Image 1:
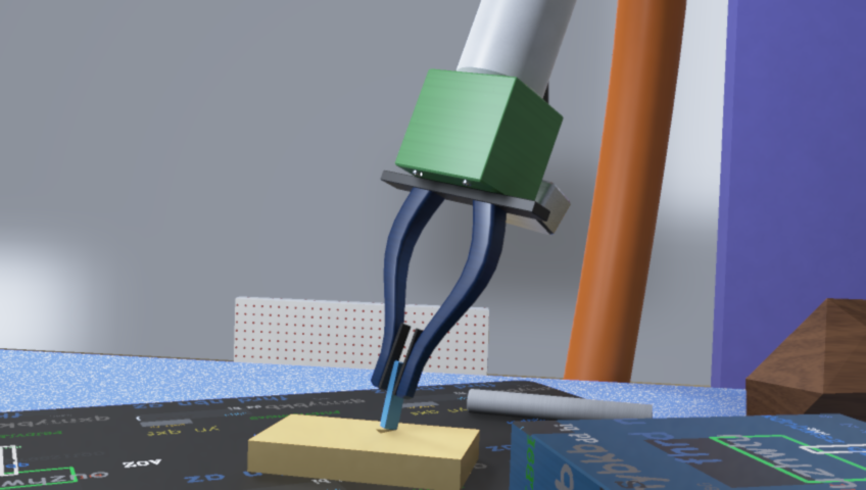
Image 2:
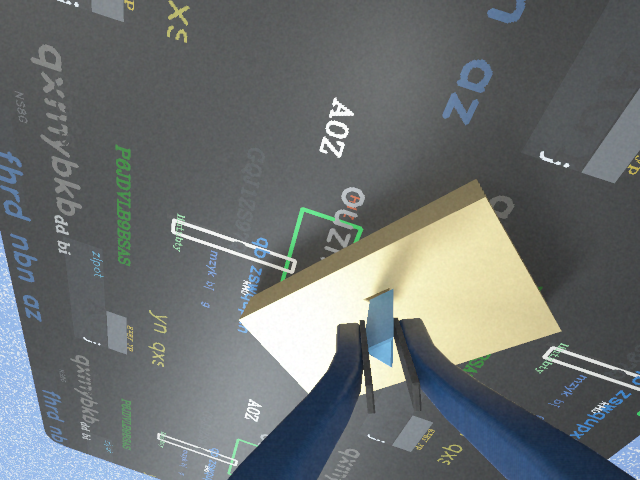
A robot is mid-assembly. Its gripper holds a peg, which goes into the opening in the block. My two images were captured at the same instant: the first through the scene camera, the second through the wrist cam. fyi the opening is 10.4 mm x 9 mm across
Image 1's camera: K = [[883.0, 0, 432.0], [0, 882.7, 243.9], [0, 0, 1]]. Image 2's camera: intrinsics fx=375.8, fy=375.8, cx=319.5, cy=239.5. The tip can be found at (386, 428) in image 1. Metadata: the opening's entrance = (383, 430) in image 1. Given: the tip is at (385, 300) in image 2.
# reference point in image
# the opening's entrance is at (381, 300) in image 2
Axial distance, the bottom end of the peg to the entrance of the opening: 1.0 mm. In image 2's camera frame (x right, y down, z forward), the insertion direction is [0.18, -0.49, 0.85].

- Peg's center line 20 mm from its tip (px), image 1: (395, 390)
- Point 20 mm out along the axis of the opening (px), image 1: (384, 391)
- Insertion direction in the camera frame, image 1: [-0.03, 1.00, 0.03]
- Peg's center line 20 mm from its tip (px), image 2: (383, 327)
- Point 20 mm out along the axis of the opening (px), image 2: (378, 339)
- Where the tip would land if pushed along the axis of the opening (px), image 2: (385, 298)
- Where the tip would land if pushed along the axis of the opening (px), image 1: (386, 430)
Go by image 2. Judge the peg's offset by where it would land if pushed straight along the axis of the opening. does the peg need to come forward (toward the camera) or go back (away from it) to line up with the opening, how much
back, 1 mm
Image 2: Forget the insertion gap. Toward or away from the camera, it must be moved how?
Away from the camera
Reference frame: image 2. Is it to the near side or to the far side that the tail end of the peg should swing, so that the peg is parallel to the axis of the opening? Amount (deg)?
14.2° to the far side
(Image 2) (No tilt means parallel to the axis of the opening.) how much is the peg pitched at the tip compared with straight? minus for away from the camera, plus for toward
-14.2°
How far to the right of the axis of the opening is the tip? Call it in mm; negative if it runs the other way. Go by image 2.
1
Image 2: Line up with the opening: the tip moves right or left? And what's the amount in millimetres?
1 mm left
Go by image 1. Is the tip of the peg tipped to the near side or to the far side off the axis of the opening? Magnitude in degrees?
9.7° to the near side
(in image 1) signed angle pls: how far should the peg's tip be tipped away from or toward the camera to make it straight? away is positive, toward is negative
+9.7°
